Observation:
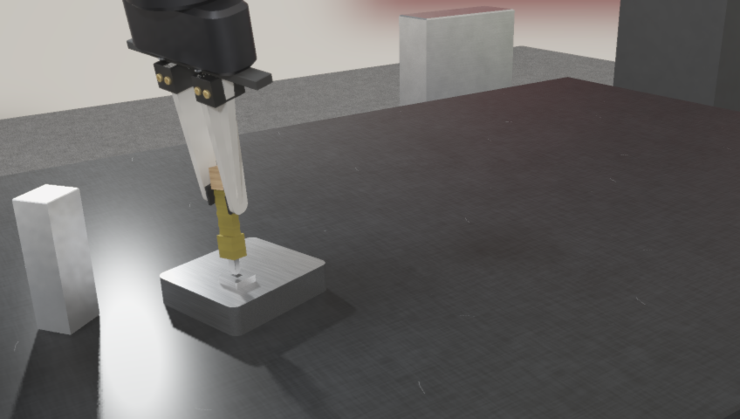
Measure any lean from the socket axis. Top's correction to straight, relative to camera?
8° toward the camera.
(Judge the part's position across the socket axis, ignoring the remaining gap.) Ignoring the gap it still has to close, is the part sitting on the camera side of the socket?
Yes
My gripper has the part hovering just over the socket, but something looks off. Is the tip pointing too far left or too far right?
Too far right.
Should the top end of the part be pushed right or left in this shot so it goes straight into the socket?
Right.
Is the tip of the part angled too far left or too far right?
Too far right
